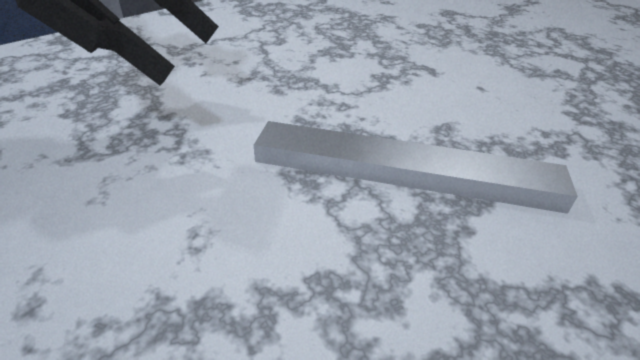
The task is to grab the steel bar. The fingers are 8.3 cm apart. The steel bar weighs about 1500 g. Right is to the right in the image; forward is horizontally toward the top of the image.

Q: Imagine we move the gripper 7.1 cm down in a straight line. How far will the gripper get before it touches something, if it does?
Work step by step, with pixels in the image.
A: Path of the gripper's tip: [192, 53] to [204, 123]
Height above the table: 7.3 cm to 0.2 cm
After 6.5 cm, a finger hits the table at [175, 151].
Answer: About 6.5 cm
